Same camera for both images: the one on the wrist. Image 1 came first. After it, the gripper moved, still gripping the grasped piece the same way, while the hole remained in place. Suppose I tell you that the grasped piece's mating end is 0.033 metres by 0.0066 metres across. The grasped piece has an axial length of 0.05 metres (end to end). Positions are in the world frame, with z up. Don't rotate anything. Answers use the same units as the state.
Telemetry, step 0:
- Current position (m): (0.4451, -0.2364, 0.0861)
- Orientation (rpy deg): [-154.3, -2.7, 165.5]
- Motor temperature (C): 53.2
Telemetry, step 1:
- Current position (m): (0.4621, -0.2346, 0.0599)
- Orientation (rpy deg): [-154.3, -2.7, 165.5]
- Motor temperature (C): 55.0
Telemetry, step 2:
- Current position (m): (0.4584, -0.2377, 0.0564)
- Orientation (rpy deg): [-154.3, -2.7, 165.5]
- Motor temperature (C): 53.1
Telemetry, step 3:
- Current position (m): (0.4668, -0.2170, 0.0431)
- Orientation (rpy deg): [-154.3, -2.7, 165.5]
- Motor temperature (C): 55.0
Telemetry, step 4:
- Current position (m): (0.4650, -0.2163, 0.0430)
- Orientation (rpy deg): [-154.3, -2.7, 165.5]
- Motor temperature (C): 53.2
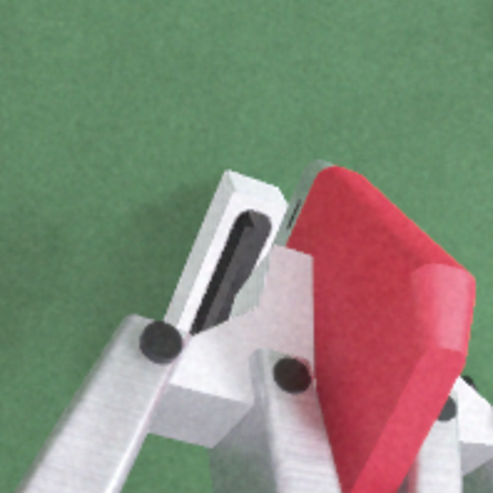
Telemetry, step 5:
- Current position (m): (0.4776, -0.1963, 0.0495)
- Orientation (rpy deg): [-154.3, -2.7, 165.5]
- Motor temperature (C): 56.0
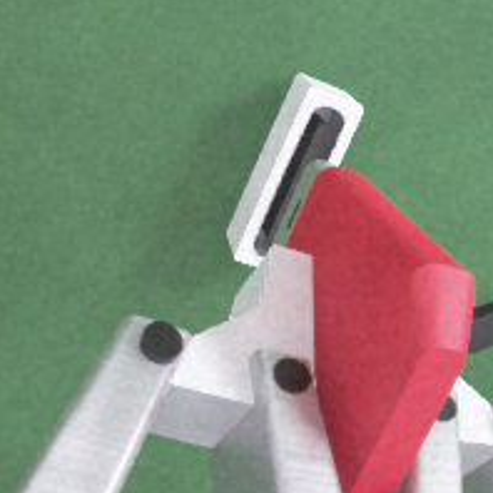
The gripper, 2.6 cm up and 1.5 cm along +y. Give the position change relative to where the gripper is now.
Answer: (0.0000, 0.0150, 0.0260)
